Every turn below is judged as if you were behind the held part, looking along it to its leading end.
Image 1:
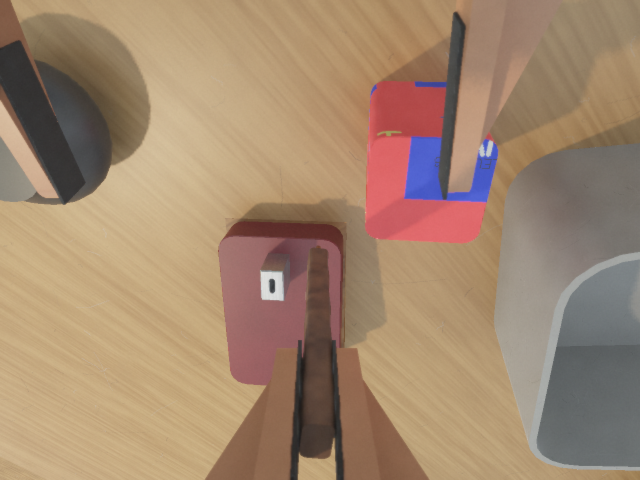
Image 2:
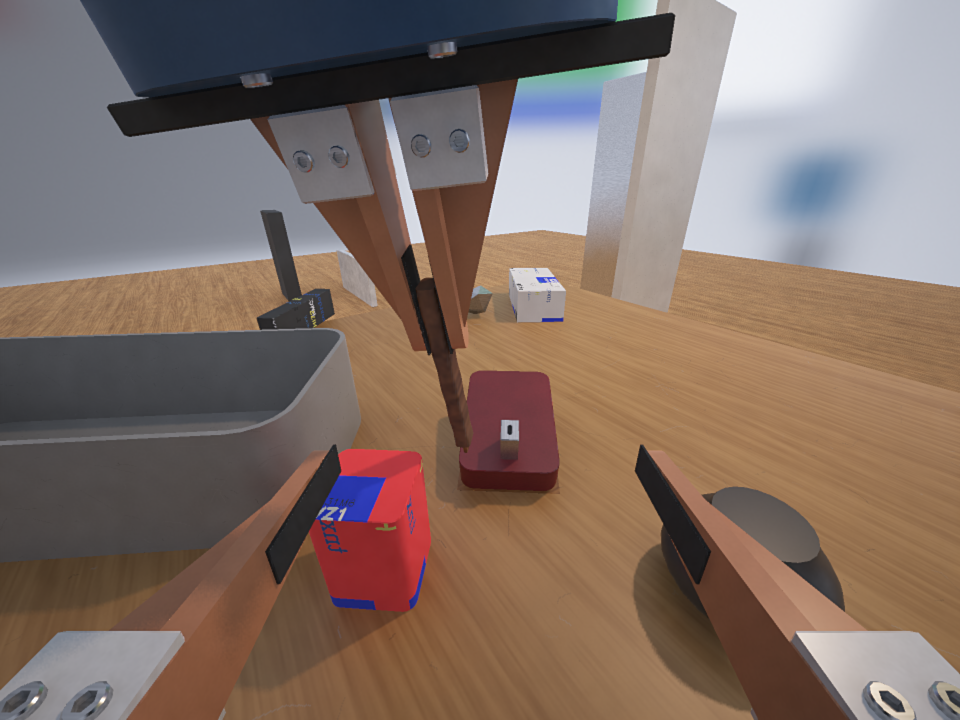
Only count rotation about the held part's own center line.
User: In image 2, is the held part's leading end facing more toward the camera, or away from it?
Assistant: Away
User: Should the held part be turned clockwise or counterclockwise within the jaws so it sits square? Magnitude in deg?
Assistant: Counterclockwise, 7°
